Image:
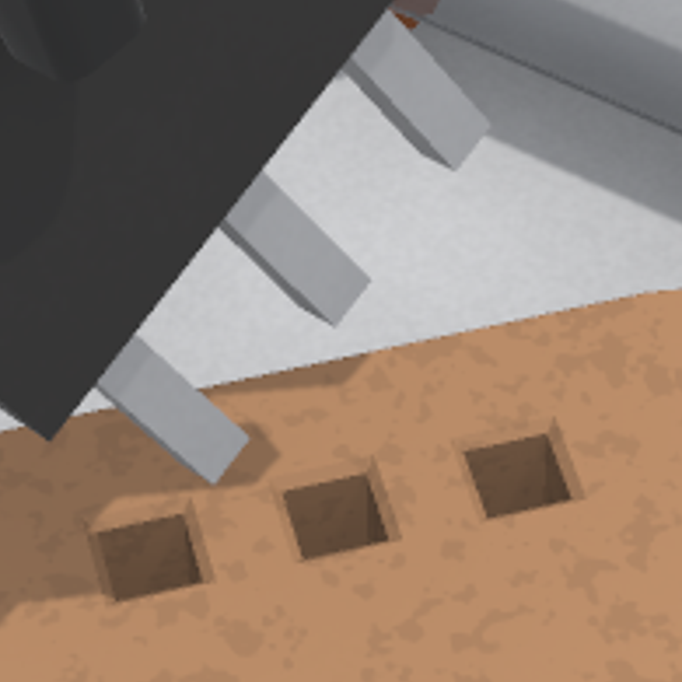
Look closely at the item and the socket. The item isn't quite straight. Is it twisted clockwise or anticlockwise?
anticlockwise

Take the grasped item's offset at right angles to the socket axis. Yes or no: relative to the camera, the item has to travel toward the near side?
Yes

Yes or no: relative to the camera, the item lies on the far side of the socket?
Yes

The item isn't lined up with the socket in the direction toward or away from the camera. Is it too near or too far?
Too far

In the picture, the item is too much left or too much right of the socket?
Too much right

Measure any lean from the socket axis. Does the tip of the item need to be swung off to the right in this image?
No.
